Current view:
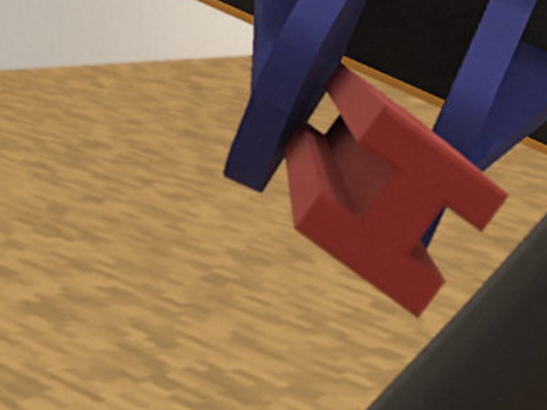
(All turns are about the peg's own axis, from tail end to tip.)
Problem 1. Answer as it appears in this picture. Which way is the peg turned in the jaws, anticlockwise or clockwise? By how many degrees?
12.5 degrees clockwise
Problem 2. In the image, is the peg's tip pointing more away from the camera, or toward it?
Toward
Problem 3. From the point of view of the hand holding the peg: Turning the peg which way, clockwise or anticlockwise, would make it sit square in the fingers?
Clockwise
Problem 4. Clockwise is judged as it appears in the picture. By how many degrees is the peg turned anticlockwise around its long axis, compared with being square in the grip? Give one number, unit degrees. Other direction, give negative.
-12.5
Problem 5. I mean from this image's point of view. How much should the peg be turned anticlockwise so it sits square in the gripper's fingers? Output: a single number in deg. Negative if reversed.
12.5
